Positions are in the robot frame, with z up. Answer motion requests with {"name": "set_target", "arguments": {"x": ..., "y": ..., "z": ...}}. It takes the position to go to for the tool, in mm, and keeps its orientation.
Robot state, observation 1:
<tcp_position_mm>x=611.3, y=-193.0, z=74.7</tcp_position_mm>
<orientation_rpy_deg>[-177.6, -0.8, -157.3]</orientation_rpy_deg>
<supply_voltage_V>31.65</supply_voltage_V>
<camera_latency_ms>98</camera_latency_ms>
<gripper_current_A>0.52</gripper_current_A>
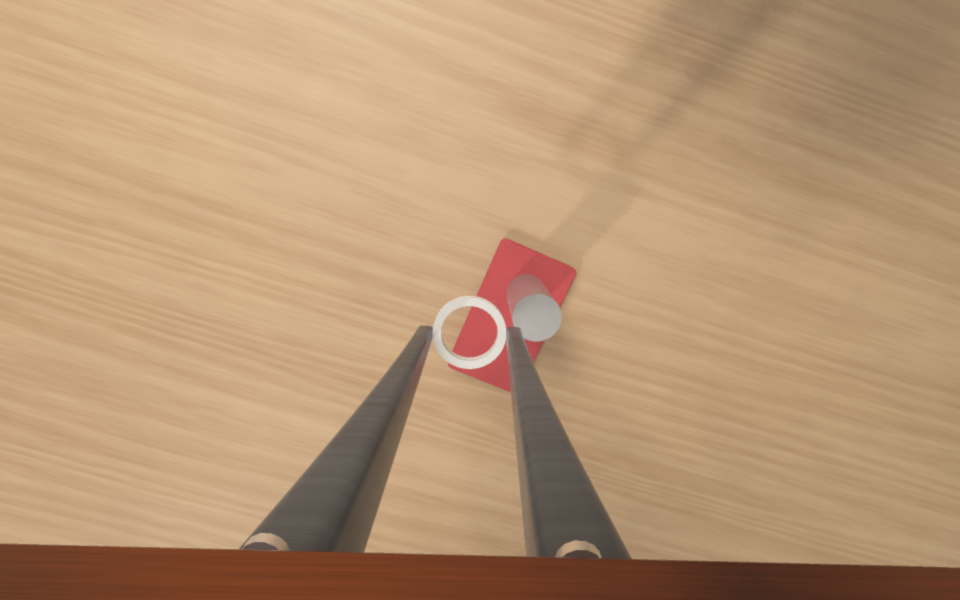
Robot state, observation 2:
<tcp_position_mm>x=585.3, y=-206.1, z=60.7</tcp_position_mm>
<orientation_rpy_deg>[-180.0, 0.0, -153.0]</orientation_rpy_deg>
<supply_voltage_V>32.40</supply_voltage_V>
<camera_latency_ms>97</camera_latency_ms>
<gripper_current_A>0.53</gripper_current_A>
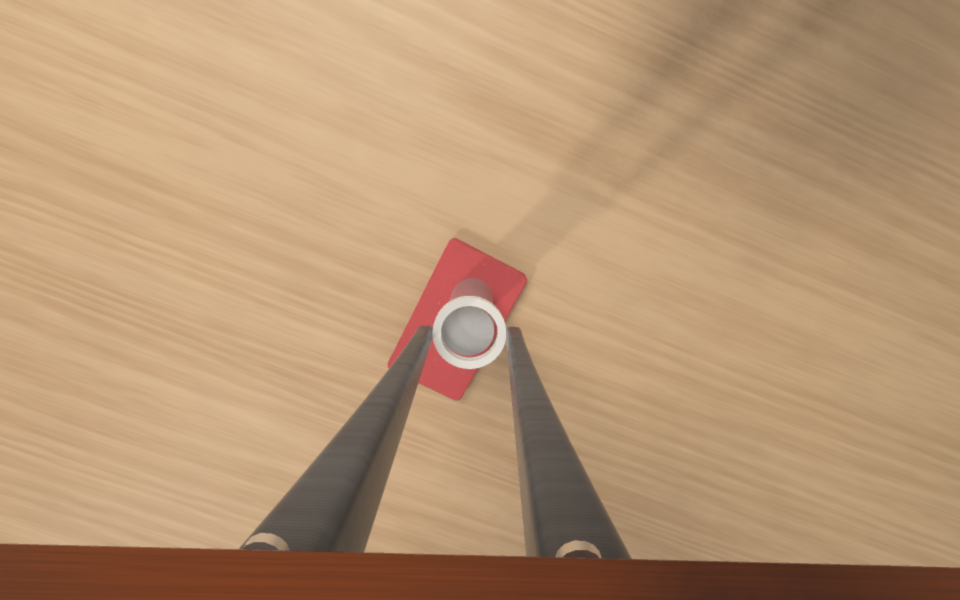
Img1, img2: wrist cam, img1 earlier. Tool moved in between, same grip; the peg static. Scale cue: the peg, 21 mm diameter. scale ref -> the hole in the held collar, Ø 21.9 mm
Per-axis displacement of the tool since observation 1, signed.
x=-26.0, y=-13.1, z=-14.0
